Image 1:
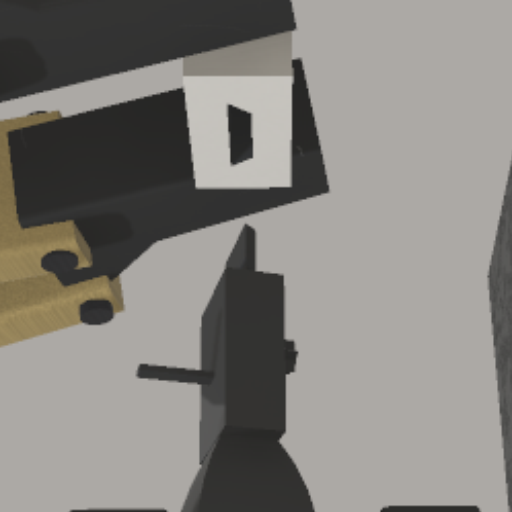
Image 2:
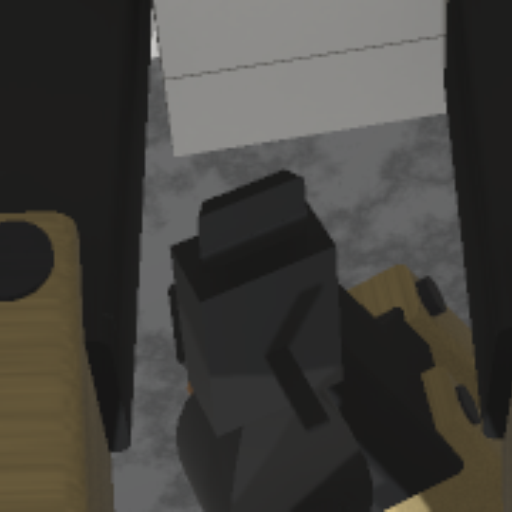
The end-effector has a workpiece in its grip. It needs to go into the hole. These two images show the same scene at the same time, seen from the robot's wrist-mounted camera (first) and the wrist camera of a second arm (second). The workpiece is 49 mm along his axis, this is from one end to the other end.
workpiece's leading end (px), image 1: (241, 244)
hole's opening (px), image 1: (240, 136)
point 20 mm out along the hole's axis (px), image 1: (240, 305)
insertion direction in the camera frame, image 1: [-0.01, -0.95, 0.31]
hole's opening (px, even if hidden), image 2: (299, 81)
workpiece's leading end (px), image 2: (247, 190)
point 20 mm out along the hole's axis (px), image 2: (310, 262)
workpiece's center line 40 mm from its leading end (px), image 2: (275, 493)
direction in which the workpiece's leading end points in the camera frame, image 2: [-0.04, -0.81, -0.58]
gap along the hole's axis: 10.4 mm
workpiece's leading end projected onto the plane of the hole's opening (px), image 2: (238, 91)
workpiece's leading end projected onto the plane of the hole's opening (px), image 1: (240, 161)
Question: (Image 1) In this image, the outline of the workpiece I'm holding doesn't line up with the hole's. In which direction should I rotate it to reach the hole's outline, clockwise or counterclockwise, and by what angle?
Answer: Counterclockwise, 16°.
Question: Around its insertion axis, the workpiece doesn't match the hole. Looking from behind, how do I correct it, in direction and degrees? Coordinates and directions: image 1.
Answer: Counter-clockwise by 16°
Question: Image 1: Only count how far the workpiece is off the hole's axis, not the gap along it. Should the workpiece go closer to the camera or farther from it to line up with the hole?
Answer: Closer
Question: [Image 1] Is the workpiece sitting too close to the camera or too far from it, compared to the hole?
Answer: Too far
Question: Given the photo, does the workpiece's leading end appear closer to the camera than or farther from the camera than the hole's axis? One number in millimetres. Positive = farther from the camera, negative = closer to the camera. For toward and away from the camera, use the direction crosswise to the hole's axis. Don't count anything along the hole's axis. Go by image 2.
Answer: -0.6
